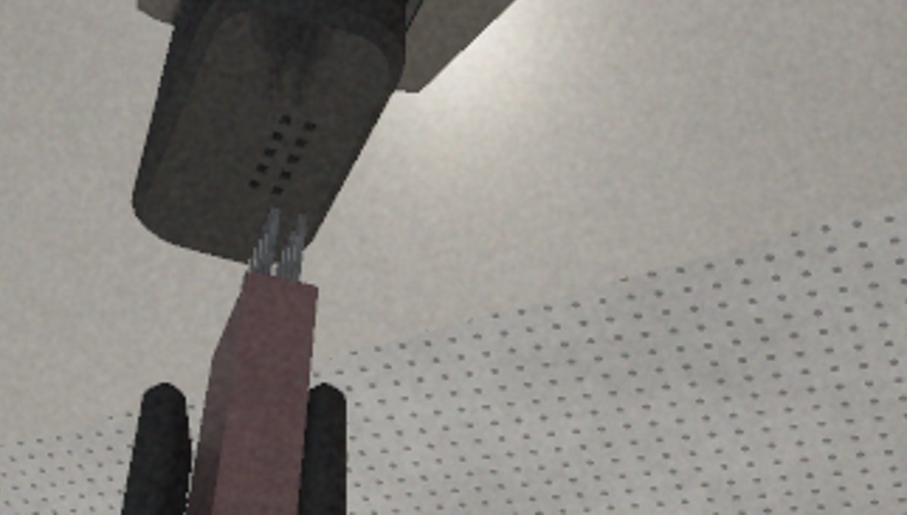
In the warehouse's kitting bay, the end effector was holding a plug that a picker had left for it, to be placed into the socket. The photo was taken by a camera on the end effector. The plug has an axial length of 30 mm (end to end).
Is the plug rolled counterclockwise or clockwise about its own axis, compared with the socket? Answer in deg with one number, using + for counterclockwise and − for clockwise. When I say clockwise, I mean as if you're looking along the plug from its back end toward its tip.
3
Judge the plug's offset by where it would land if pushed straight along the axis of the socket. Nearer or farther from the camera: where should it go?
farther
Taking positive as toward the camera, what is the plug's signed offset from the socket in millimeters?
+1.5 mm
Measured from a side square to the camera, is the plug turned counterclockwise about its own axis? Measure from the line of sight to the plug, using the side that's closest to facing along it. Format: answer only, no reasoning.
No
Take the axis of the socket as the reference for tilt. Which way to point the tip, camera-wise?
Away from the camera.
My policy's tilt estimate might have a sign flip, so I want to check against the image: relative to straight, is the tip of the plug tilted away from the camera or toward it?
The tip is tilted toward the camera.
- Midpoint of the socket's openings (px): (281, 156)
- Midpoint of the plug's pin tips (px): (274, 246)
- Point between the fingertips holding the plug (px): (247, 418)
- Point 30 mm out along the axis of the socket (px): (248, 442)
